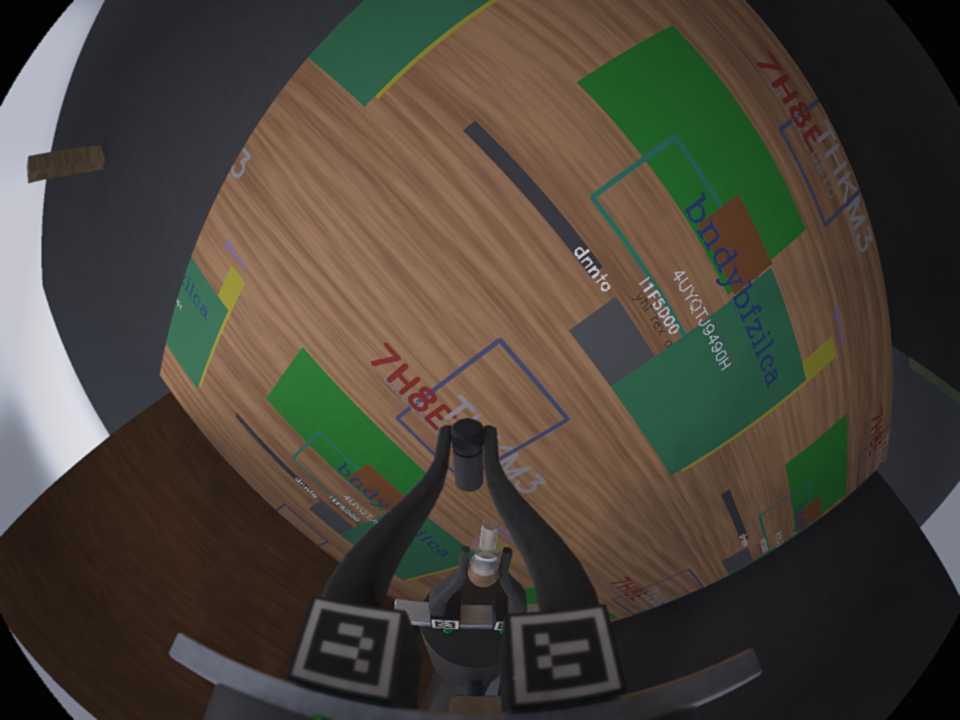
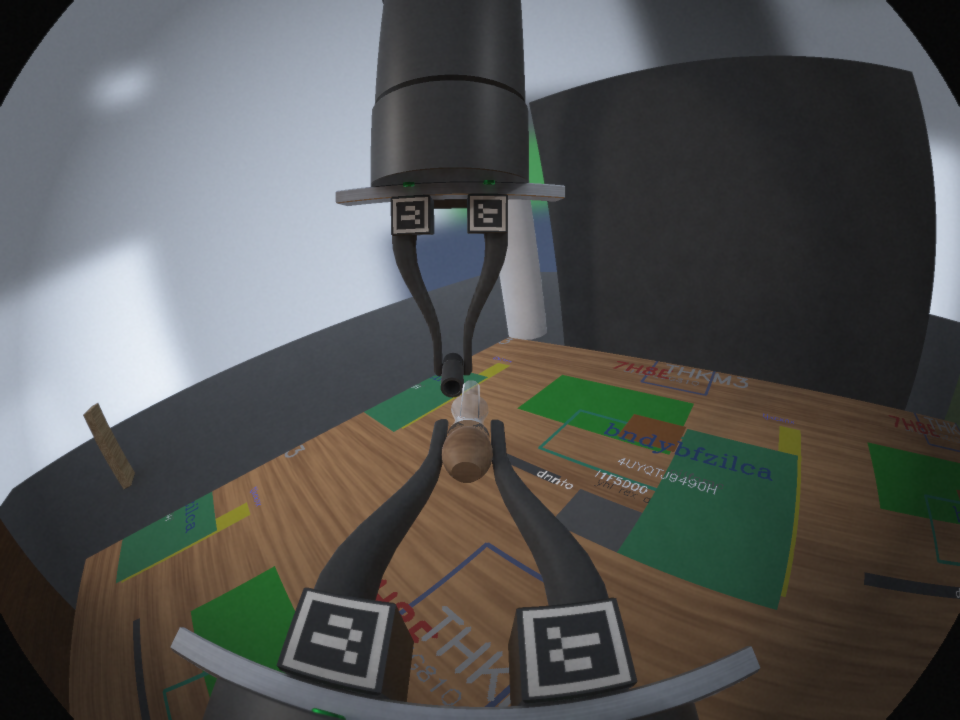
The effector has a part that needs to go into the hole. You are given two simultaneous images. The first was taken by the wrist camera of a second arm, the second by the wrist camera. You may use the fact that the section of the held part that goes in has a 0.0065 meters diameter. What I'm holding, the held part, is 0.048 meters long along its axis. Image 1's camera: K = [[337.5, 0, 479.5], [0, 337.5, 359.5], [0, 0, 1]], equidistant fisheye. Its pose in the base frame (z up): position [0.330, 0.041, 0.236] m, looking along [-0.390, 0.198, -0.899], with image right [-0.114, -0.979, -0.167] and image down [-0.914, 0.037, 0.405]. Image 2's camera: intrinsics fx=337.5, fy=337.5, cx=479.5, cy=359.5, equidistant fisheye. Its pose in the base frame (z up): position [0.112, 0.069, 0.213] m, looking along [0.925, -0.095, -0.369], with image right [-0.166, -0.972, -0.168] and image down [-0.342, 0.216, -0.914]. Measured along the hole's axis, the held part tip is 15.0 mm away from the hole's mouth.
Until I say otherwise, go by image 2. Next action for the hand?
Tilt the part's tail end 3 degrees to the right and 2 degrees further from the camera, pivoting on its leading end. Shift the part 0.0078 m to the left and 0.0092 m further from the camera. Then slide it straight in.
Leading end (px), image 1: x=490, y=523
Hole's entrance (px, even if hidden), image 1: x=469, y=480
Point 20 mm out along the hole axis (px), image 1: x=470, y=512
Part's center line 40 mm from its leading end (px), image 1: x=483, y=571
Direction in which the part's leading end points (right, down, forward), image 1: [0.06, -0.89, -0.45]
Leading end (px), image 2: x=471, y=387
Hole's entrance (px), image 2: x=452, y=387
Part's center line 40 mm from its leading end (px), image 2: x=467, y=454
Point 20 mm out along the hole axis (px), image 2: x=451, y=414
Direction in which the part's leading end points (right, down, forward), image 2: [0.01, -0.41, 0.91]
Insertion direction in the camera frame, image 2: [-0.05, -0.44, 0.89]
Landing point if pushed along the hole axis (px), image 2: x=470, y=369
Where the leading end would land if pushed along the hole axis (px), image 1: x=491, y=500
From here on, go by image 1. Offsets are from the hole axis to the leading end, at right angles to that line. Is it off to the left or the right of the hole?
right
